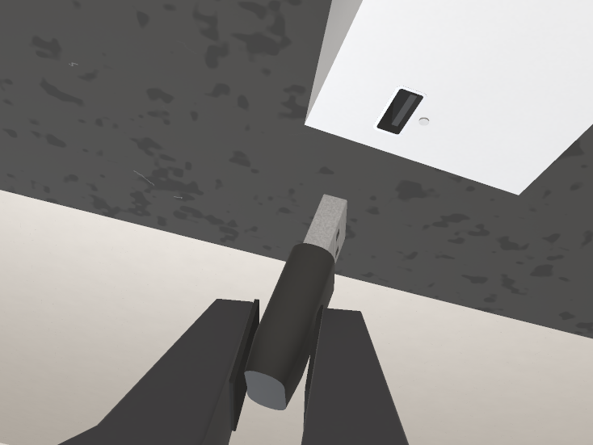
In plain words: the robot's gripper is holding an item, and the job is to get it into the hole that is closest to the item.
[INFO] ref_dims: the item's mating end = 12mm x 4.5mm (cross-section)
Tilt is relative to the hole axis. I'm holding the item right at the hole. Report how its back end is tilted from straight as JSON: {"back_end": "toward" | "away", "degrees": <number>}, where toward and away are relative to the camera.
{"back_end": "toward", "degrees": 3}

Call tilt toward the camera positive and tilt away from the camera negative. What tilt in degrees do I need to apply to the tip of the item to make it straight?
+3°

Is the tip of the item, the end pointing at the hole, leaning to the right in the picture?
Yes

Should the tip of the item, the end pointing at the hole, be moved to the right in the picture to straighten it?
No

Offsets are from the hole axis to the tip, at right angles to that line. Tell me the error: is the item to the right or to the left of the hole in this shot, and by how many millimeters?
To the left, 9.4 millimeters

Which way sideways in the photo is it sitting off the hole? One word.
left

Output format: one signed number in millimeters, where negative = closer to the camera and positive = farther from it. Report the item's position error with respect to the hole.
7.2

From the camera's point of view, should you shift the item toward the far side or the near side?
The near side

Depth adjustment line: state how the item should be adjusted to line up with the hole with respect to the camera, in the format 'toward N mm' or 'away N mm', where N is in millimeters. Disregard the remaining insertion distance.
toward 7.2 mm

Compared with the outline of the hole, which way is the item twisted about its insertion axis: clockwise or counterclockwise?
It's twisted counterclockwise.

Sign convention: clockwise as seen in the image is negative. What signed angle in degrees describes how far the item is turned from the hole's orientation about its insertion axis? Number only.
18

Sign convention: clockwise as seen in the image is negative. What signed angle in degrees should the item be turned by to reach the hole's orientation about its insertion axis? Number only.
-18
